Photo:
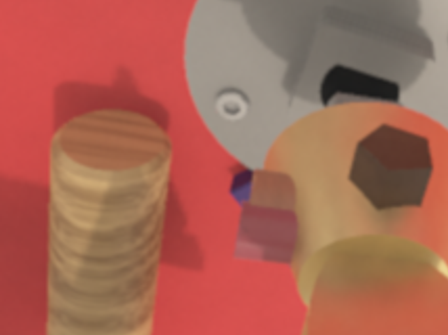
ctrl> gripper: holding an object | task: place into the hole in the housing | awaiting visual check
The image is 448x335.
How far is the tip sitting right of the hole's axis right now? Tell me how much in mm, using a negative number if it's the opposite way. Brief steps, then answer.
Tip at [364, 116], hole at [359, 92]
Gap along the axis ≈ 11.7 mm
Pushed straight in, it lands at [365, 81]
Its miss has a component of 5.5 px right
Scale that way ≈ 5.28 px/mm
Offset = 5.5 / 5.28 = 1.0 mm
So: 1.0
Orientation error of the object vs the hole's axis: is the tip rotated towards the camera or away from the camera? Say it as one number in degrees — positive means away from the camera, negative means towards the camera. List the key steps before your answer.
Tip at [364, 116]
30 mm back along its center line: [372, 238]
If it were straight, that would be at [360, 235]
The difference has a component of 2.7 px away from the camera
At about 5.33 px/mm, that's 2.7 / 5.33 = 0.5 mm
Its tail end leans asin(0.5 / 30) = 1° that way, so its tip points towards the camera
So: -1
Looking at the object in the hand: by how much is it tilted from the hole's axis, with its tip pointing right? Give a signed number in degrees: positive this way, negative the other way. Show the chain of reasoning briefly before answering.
Tip at [364, 116]
30 mm back along its center line: [372, 238]
If it were straight, that would be at [360, 235]
The difference has a component of 12.1 px right
At about 7.05 px/mm, that's 12.1 / 7.05 = 1.7 mm
Its tail end leans asin(1.7 / 30) = 3° that way, so its tip points left
So: -3
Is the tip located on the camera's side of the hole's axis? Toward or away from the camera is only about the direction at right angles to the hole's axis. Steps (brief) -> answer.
Tip at [364, 116], hole at [359, 92]
Gap along the axis ≈ 11.7 mm
Pushed straight in, it lands at [365, 81]
Its miss has a component of 11.6 px towards the camera
Scale that way ≈ 4.49 px/mm
Offset = 11.6 / 4.49 = 2.6 mm
So: Yes
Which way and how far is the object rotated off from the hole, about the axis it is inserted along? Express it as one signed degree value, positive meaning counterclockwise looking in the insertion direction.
+8°
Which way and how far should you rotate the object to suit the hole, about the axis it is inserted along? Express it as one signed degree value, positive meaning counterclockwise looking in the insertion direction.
-8°
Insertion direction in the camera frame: [0.00, -0.49, 0.87]
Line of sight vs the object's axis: 35°
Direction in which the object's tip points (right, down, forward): [-0.06, -0.50, 0.86]
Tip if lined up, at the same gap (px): [358, 128]
